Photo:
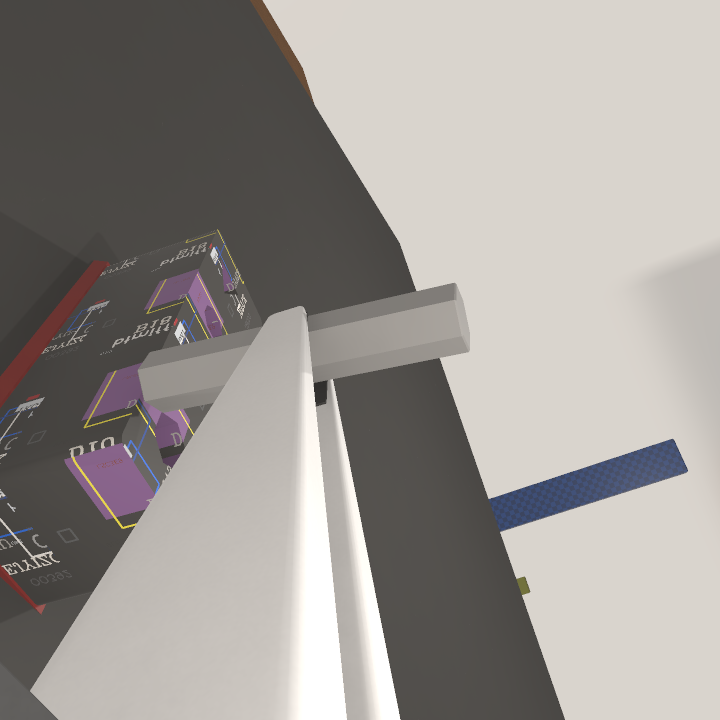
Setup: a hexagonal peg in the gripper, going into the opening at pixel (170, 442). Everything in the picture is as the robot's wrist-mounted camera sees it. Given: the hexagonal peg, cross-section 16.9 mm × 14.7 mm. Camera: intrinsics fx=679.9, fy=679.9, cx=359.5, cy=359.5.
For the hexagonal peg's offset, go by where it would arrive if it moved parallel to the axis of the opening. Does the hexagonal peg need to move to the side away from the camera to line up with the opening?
Yes
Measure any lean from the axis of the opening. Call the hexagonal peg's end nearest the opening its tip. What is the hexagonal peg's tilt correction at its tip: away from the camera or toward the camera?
The tip needs 7° toward the camera.
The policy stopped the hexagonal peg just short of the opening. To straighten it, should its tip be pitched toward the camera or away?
Its tip should be pitched toward the camera.
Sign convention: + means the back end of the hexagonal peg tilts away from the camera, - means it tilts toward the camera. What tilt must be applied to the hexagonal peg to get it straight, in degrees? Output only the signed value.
+7
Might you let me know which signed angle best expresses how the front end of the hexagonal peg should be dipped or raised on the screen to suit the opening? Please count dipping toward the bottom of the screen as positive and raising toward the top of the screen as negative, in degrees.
+4°
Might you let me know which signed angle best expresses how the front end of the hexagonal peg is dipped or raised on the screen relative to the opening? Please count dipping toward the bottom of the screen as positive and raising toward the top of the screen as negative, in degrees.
-4°
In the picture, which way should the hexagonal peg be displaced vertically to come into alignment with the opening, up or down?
Down
